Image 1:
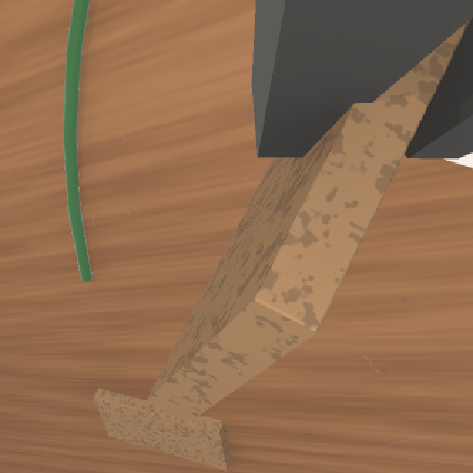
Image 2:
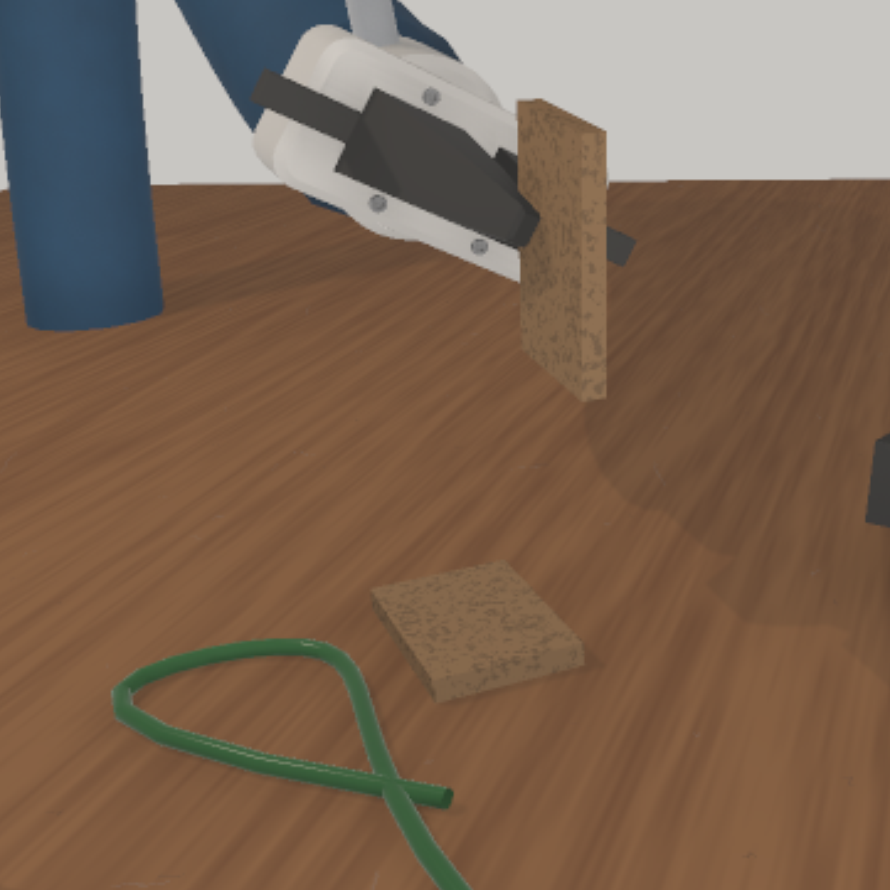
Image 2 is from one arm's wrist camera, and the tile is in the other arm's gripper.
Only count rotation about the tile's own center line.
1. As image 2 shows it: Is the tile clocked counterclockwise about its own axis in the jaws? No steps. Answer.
Yes

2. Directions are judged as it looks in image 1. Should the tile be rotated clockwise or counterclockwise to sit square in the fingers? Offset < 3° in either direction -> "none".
Counterclockwise

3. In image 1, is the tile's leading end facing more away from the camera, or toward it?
Away

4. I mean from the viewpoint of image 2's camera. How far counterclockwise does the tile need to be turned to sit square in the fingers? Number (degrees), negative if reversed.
-29.2
